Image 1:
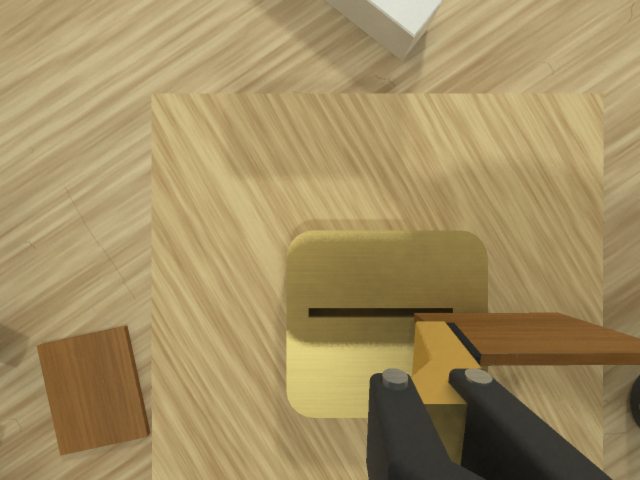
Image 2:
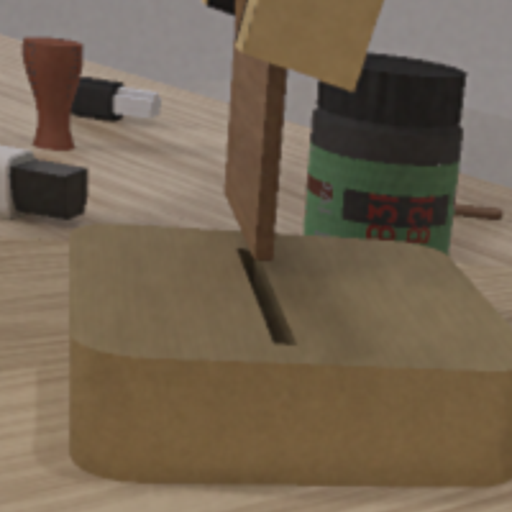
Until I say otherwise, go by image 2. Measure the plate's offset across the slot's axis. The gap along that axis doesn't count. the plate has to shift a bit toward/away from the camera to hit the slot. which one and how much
toward, 37 mm
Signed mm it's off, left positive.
4 mm
